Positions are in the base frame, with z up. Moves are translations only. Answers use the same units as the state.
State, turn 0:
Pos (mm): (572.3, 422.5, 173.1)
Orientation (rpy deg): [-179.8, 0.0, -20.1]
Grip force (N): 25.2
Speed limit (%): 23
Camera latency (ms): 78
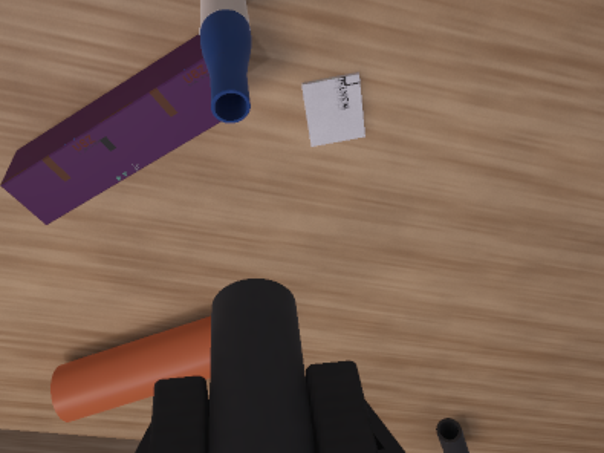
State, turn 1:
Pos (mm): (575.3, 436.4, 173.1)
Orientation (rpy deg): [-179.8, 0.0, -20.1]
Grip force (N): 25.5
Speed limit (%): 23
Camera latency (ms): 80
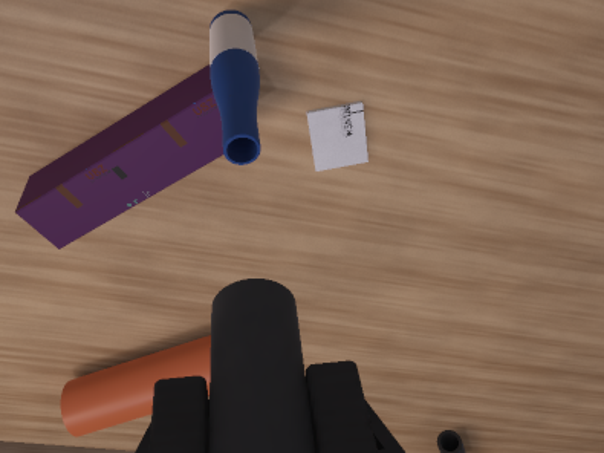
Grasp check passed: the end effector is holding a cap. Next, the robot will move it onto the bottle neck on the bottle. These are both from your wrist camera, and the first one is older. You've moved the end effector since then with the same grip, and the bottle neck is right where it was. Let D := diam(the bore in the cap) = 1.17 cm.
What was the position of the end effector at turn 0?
(572.3, 422.5, 173.1)
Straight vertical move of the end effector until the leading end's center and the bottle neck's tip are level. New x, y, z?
(575.3, 436.4, 117.1)
